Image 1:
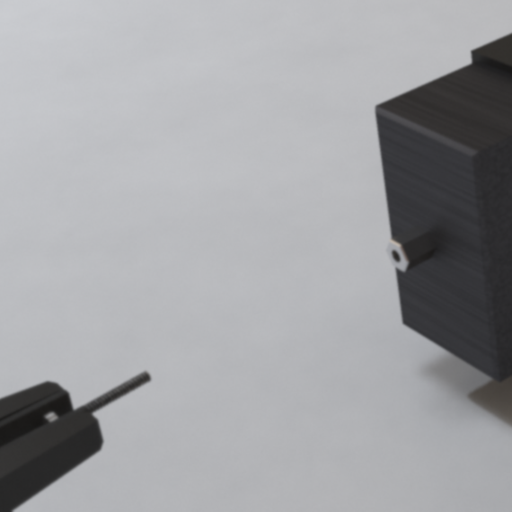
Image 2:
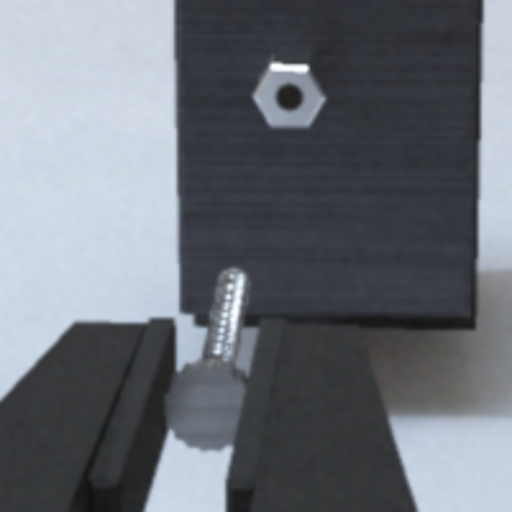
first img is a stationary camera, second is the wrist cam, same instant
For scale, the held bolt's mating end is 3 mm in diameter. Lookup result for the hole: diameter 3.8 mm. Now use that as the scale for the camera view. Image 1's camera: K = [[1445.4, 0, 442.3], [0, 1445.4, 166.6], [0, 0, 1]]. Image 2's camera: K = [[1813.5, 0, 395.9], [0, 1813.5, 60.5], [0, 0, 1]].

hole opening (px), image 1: (396, 256)
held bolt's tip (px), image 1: (148, 375)
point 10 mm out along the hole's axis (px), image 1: (366, 271)
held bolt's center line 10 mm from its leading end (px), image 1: (111, 396)
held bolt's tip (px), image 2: (234, 282)
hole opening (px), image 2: (289, 97)
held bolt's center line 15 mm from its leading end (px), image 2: (220, 351)
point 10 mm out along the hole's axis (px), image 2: (284, 117)
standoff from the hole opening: 75.1 mm
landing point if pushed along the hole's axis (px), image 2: (288, 82)
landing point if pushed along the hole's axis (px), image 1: (394, 249)
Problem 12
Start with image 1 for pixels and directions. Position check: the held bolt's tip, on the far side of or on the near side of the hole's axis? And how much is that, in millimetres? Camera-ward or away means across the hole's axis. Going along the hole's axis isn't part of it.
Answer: 1.1 mm to the near side
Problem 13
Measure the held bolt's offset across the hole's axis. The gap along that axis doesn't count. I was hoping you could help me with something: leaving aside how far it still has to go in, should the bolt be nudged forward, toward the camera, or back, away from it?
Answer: back
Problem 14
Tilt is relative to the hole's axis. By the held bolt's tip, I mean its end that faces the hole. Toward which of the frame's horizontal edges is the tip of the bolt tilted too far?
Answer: Toward the top edge
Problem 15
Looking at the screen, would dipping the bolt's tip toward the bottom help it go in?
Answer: Yes
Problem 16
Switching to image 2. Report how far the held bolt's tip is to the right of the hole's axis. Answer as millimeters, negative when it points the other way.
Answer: -0.1
